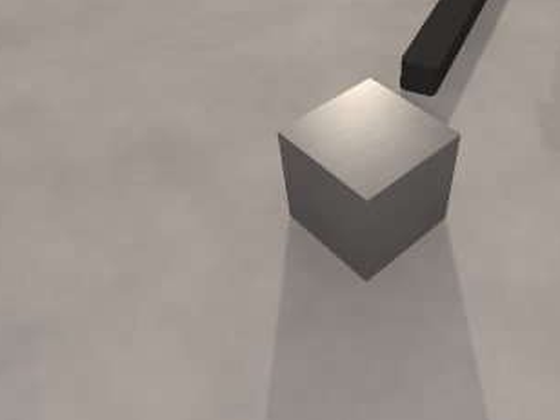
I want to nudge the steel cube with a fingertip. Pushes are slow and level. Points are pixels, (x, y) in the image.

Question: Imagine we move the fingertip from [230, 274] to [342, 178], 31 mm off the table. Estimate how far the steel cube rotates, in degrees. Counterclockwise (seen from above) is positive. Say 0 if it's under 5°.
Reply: 0
